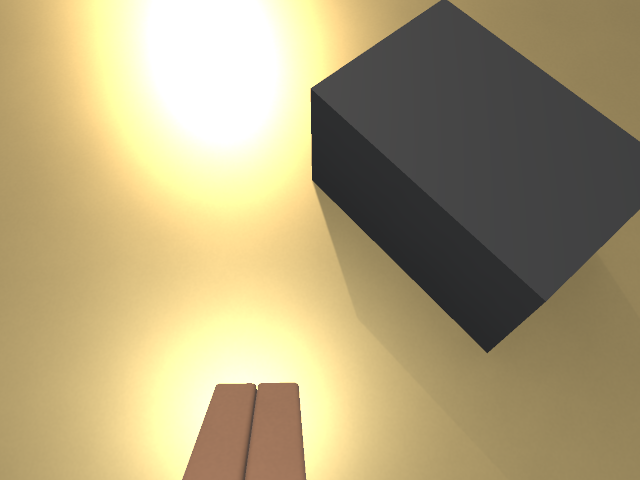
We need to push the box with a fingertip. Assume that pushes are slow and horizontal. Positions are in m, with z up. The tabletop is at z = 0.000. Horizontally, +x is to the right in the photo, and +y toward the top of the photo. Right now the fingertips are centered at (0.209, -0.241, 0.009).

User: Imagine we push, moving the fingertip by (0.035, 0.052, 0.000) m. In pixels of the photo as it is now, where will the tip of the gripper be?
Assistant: (409, 205)

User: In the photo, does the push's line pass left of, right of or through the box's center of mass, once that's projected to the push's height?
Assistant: Left of it

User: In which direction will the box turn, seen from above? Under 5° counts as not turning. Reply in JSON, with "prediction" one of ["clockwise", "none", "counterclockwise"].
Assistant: {"prediction": "clockwise"}

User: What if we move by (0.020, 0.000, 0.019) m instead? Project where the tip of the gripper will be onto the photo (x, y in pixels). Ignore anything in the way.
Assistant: (365, 412)

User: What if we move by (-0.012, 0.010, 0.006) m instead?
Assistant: (199, 372)

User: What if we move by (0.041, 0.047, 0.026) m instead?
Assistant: (462, 164)
